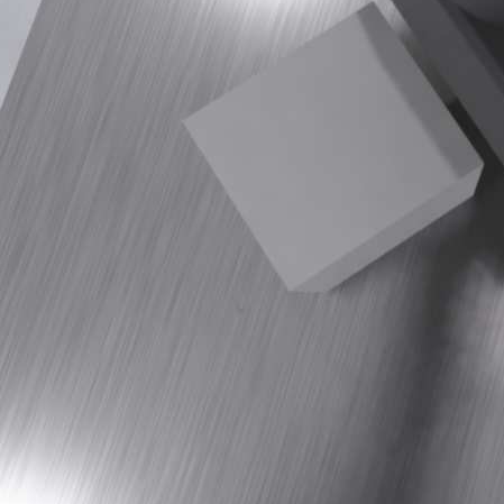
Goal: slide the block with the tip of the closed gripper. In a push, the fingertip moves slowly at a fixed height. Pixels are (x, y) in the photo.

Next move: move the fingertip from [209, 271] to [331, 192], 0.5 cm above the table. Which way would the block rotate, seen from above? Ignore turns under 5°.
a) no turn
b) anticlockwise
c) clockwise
a
